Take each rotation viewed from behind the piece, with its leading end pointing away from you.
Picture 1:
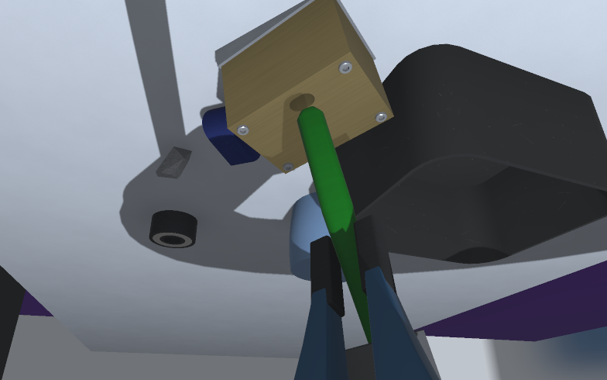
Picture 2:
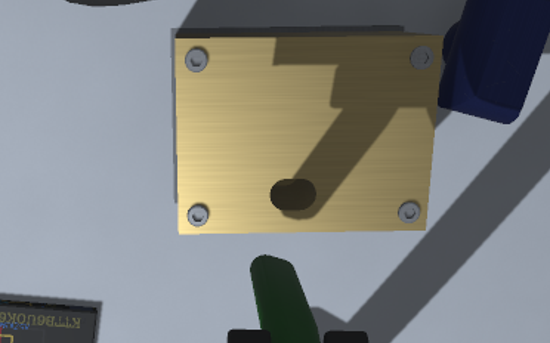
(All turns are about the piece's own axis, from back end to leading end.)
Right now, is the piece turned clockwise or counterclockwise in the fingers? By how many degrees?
clockwise, 16°

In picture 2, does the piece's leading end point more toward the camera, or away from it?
away

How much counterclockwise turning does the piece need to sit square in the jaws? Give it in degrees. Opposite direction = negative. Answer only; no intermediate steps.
16
